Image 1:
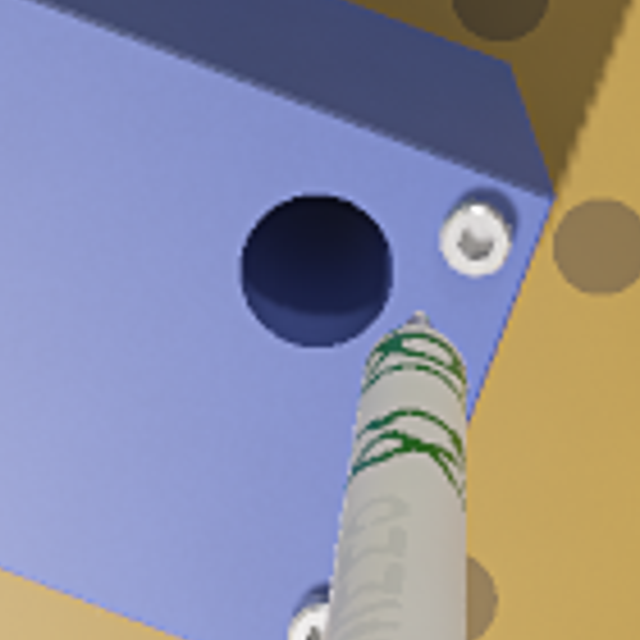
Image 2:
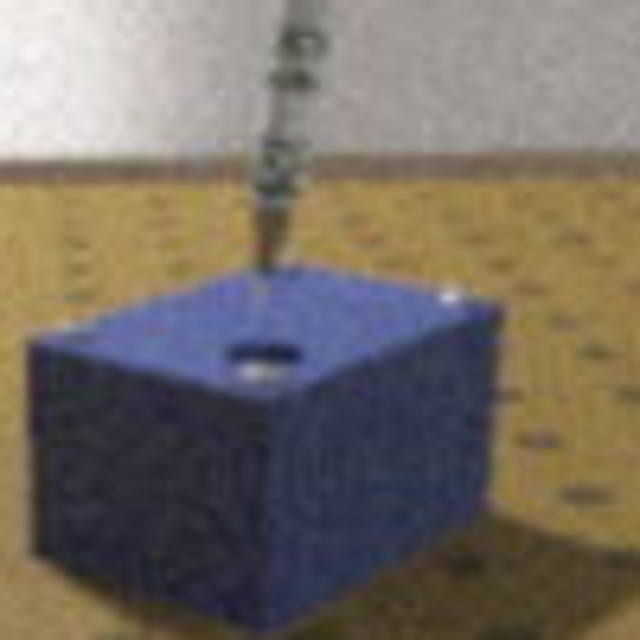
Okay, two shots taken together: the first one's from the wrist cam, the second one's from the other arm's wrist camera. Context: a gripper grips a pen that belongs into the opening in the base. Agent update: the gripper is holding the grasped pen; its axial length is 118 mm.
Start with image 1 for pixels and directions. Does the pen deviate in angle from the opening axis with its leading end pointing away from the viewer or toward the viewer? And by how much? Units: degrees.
6.9 degrees away

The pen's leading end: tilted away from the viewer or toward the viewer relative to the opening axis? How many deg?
6.9 degrees away

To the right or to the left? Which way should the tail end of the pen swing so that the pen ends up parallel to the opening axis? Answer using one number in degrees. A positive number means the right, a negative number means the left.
4.4

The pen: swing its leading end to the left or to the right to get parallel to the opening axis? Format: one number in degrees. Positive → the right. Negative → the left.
-4.4

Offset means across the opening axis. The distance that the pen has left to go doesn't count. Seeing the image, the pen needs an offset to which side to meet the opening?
The left

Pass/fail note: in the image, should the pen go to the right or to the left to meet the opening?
To the left
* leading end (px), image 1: x=420, y=315
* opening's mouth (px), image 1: x=316, y=271
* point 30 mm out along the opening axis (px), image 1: x=321, y=444
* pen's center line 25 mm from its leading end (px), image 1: x=411, y=430
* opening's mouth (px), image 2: x=265, y=354
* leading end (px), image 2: x=257, y=302
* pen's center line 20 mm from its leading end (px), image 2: x=280, y=167
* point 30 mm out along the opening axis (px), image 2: x=271, y=159
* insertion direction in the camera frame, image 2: [0.01, 0.94, 0.34]
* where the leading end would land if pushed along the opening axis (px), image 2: x=255, y=369
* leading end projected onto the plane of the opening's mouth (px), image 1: x=412, y=262
